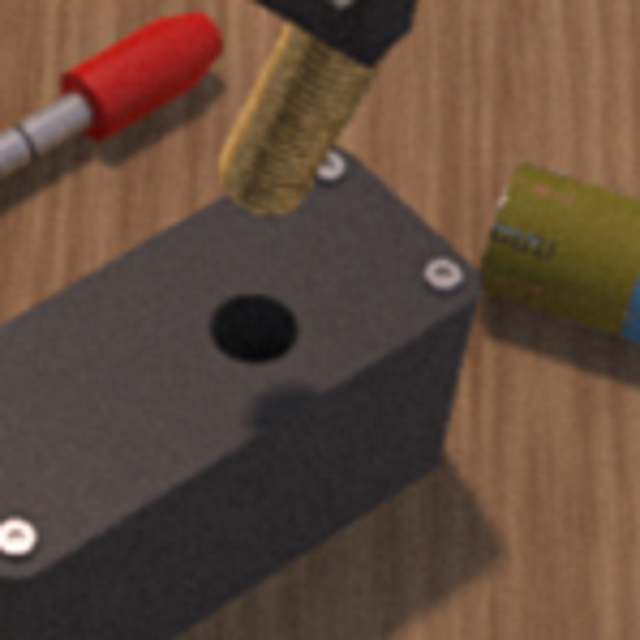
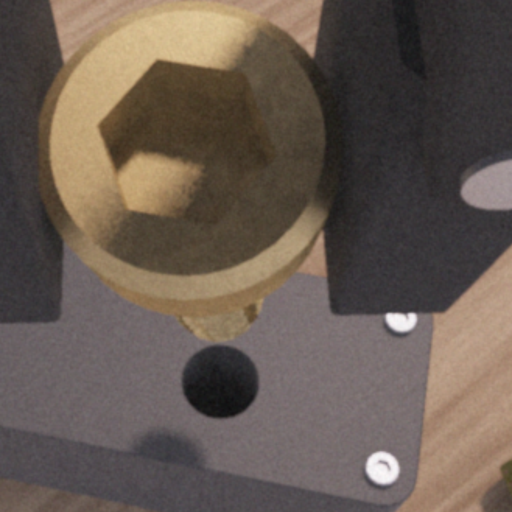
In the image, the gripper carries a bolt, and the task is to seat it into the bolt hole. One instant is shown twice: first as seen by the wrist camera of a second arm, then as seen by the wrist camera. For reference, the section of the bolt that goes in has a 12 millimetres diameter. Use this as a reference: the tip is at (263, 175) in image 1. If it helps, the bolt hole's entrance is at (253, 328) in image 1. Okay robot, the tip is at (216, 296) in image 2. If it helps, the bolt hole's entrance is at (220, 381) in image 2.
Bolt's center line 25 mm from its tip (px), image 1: (318, 74)
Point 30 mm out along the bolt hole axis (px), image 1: (270, 184)
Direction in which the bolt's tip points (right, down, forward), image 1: [-0.18, 0.34, 0.92]
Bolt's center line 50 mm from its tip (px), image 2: (199, 207)
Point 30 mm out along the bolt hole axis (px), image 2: (223, 306)
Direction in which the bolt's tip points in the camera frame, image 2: [0.09, 0.16, 0.98]
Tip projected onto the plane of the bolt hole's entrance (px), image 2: (214, 377)
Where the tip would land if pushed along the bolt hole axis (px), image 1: (246, 330)
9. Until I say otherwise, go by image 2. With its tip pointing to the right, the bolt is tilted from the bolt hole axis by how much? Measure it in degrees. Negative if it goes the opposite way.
2
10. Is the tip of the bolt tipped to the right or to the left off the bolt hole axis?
Right
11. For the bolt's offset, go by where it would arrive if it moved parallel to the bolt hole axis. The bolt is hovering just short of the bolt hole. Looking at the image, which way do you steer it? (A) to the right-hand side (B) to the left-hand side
A
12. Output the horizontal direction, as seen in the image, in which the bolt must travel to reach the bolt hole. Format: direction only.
right
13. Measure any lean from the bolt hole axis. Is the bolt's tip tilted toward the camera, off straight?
No.
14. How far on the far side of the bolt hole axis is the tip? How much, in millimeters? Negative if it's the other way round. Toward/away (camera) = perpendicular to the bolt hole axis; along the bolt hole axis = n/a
0.6
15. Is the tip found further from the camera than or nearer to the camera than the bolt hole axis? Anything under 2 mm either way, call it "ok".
ok
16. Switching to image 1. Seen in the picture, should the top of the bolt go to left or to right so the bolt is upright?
left
